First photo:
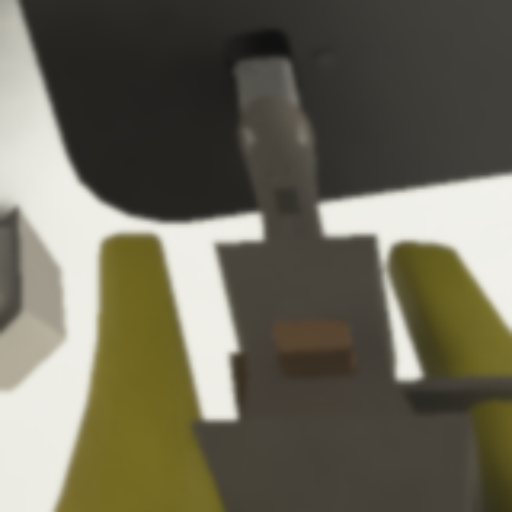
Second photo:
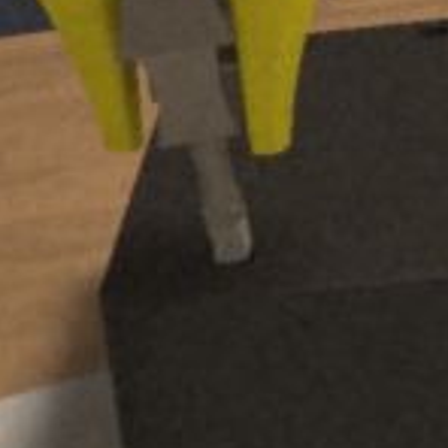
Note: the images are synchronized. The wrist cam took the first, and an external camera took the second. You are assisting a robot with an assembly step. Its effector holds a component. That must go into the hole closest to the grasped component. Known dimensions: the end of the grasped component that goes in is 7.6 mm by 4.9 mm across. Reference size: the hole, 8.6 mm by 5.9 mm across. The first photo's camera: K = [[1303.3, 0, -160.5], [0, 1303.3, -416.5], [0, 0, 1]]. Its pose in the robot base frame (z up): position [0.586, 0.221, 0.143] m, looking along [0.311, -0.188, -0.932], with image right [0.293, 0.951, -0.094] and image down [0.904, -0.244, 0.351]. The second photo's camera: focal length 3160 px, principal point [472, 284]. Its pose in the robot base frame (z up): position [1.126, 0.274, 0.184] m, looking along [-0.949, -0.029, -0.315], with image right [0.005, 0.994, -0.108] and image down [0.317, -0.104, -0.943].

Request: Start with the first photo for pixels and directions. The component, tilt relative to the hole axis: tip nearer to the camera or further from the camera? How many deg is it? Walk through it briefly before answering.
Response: If it were straight, the component would be seen about 42° from end-on
It's seen about 48° from end-on
Its back end leans 48 - 42 = 6° further from the camera, so its tip points nearer to the camera
So: nearer, 6°
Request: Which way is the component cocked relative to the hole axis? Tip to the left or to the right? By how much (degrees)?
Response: right, 5°
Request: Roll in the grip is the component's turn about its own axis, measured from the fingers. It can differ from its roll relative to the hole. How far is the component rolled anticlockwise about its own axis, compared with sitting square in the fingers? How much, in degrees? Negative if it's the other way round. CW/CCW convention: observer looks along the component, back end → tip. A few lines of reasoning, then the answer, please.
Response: Across its tip, its midline runs from [239, 89] to [293, 84]
Square in the fingers, that would run from [239, 84] to [293, 89]
So it's rolled about 15° anticlockwise
So: 15
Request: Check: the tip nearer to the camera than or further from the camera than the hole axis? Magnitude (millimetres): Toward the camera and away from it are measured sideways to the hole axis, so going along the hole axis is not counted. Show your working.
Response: The first photo: tip at [266, 87], hole at [262, 68]
The second photo: tip at [234, 252], hole at [235, 255]
Let g be the gap along the axis, d the offset away from the first photo's camera, and s the offset to the right in the first photo
s ≈ -0.1 mm
In the first photo it looks 1.6 mm out along the axis: 0.67 g + 0.75 d = 1.6
In the second photo it looks 0.5 mm out along the axis: 0.95 g - 0.3 d - 0.02 s = 0.5
Solving: g = 0.9 mm, d = 1.3 mm
So: further, 1.3 mm
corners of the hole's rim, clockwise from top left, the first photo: [220, 37], [285, 25], [303, 99], [238, 110]
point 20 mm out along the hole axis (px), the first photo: [314, 246]
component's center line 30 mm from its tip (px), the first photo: [328, 417]
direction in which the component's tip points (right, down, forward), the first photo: [0.14, -0.45, 0.88]
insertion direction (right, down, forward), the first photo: [0.09, -0.35, 0.93]
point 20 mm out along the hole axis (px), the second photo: [218, 128]
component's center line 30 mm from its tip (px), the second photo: [190, 66]
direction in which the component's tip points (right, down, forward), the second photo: [0.18, 0.90, 0.40]
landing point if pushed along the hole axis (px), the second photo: [235, 258]
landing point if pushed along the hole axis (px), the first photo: [264, 79]
